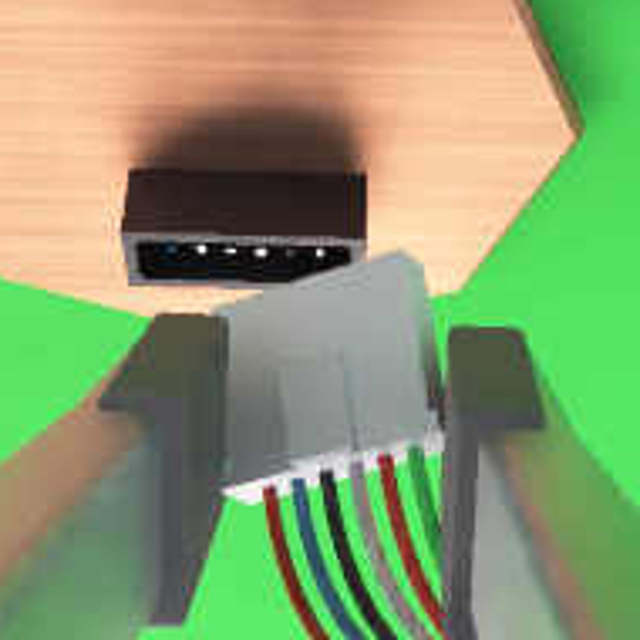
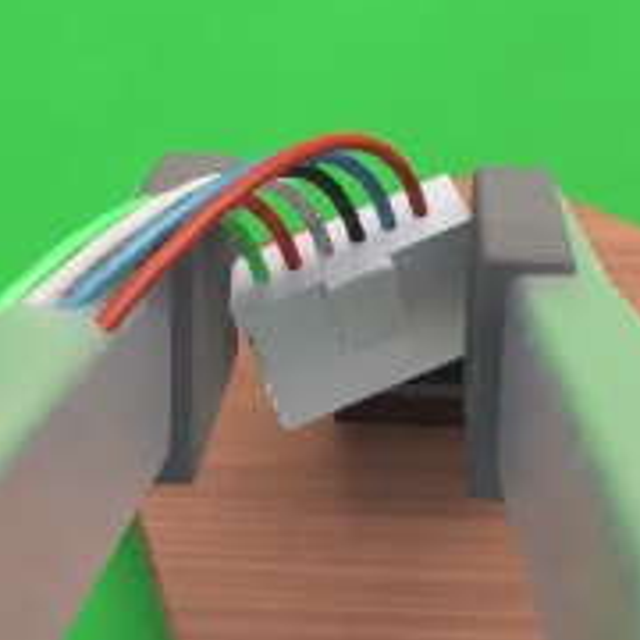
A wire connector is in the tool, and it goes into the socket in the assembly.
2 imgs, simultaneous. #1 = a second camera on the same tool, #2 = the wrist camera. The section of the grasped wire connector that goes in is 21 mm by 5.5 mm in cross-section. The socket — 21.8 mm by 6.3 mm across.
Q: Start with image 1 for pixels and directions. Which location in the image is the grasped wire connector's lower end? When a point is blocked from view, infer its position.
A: (315, 286)
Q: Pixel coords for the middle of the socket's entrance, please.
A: (244, 263)
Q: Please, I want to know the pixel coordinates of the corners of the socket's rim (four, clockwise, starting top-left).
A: (133, 240), (352, 246), (352, 285), (139, 279)
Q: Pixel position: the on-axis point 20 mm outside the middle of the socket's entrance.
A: (229, 430)
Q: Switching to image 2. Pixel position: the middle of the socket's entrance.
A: (458, 355)
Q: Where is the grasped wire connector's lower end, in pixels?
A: (379, 368)
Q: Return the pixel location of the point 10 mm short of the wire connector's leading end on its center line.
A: (360, 304)
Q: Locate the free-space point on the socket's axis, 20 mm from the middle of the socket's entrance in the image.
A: (462, 270)
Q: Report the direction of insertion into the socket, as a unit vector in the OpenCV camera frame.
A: [0.01, 0.48, 0.88]
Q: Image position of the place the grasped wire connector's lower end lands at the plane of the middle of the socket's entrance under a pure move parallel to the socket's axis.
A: (380, 389)
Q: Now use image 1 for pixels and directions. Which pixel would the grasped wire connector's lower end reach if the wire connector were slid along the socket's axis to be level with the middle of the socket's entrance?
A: (318, 241)
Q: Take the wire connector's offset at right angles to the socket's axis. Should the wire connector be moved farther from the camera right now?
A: Yes
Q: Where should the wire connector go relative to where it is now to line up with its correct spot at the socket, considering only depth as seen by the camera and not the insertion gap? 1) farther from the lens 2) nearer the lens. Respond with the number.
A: 1
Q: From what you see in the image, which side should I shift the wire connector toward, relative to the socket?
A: The left
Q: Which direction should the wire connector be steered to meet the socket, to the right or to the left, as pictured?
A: It should be steered to the left.
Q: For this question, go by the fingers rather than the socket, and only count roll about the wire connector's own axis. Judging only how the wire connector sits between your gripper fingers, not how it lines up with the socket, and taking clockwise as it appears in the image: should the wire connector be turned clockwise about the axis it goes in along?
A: Yes
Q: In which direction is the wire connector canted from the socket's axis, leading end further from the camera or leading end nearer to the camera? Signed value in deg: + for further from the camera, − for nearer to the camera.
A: -13
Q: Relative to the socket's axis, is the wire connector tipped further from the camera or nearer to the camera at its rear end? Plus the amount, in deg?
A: further, 13°
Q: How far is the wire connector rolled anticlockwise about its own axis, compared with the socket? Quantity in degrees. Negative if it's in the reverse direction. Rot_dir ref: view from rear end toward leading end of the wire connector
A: 25
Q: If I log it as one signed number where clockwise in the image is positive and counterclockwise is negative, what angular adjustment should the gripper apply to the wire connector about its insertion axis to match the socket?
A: 25°
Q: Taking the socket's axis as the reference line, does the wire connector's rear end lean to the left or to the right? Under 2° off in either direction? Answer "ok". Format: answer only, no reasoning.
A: right
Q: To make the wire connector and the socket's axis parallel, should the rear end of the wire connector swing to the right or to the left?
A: left
